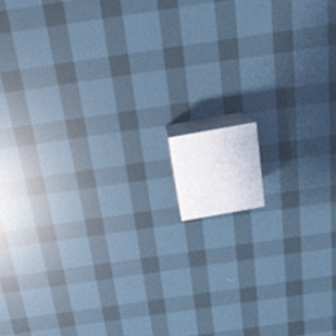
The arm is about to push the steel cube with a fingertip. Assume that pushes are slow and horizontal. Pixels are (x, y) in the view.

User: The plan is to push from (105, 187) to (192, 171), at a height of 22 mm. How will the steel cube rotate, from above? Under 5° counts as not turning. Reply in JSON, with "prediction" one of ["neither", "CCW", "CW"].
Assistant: {"prediction": "neither"}
